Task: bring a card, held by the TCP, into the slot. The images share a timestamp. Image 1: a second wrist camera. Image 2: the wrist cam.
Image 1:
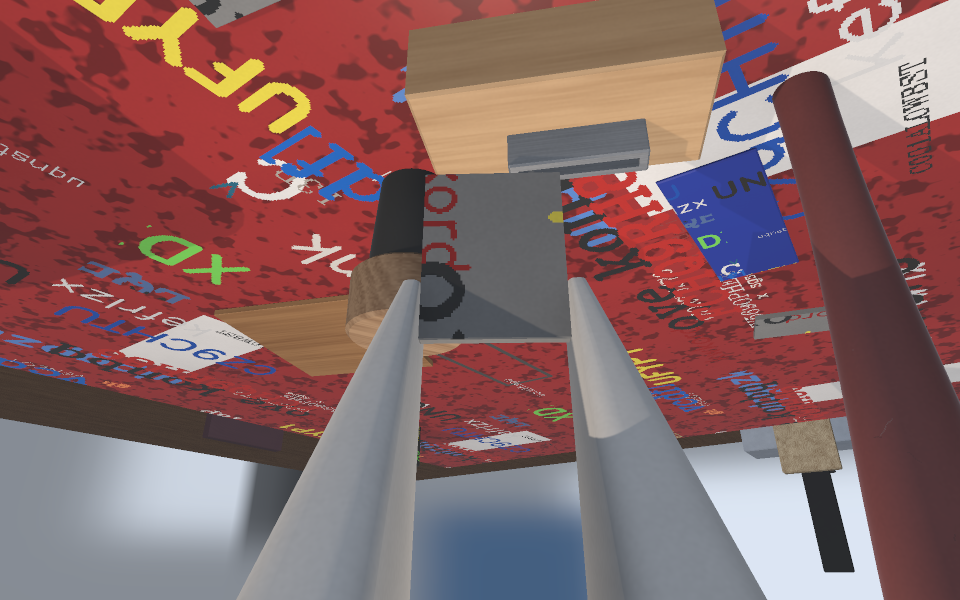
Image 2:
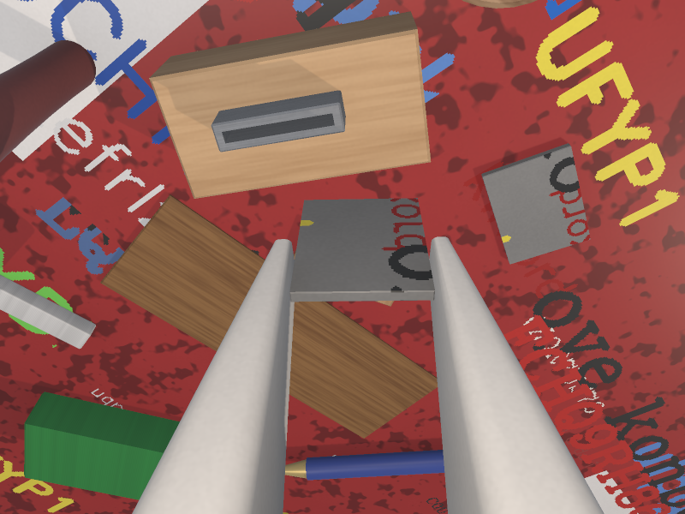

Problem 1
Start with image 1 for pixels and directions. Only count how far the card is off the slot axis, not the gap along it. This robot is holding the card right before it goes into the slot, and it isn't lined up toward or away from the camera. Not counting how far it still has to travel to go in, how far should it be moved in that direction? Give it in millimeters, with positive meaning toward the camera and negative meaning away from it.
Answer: -14.2 mm
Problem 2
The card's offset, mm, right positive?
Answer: -16.5 mm
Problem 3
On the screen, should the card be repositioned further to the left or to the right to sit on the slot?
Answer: It should be repositioned further to the right.
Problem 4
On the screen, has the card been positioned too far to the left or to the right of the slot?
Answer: It has been positioned too far to the left.
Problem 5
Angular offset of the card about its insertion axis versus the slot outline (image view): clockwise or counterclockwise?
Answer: clockwise
